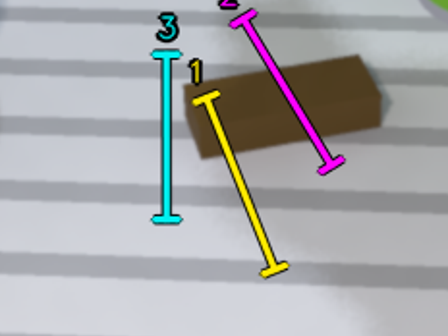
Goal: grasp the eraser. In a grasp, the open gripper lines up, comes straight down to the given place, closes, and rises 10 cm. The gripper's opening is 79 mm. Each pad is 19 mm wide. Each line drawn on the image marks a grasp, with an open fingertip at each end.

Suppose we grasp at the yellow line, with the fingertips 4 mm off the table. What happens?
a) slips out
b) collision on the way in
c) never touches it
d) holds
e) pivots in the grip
d
